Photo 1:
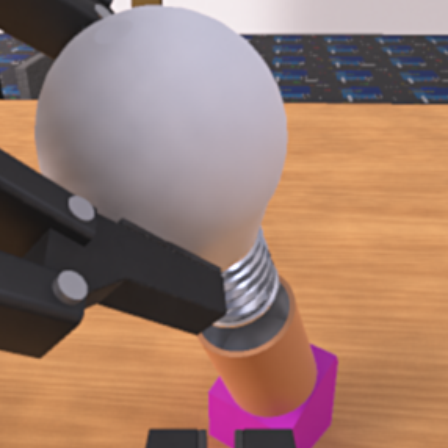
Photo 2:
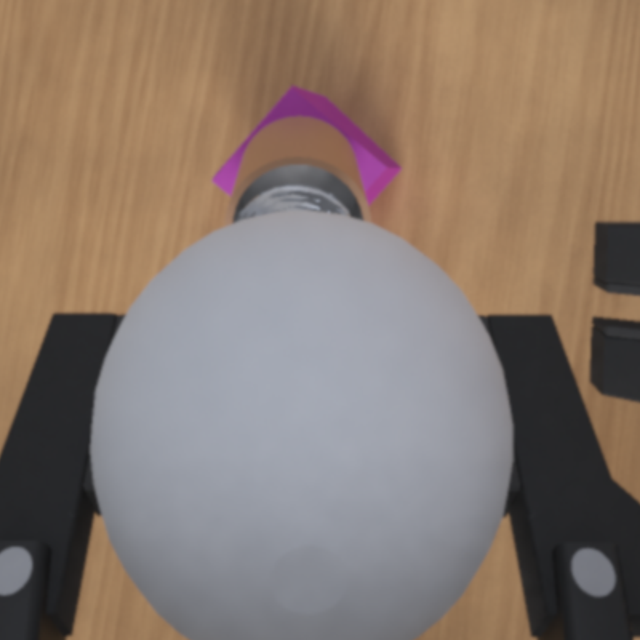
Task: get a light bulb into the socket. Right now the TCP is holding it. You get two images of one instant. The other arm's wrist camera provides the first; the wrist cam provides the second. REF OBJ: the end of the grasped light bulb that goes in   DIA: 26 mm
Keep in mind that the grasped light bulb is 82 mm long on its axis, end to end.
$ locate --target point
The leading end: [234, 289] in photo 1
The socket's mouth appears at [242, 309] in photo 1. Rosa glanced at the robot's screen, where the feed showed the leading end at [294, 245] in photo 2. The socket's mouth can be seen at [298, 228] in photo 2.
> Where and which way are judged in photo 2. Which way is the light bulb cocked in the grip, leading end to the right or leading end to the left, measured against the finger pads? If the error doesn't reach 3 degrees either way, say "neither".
neither
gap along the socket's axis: 0.9 cm
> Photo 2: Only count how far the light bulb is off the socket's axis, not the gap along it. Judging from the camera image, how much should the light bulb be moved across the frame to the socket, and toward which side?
1 mm toward the right
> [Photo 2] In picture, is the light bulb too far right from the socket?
No
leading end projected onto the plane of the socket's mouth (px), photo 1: [242, 307]
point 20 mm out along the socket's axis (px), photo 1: [224, 268]
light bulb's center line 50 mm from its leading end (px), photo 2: [300, 387]
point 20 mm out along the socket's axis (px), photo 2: [297, 267]
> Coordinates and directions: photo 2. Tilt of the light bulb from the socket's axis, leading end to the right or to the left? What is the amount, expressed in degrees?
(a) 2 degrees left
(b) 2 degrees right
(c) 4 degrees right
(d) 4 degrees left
a
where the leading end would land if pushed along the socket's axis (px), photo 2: [294, 228]
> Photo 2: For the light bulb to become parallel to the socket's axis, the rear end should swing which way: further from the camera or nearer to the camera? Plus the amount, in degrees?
0 degrees
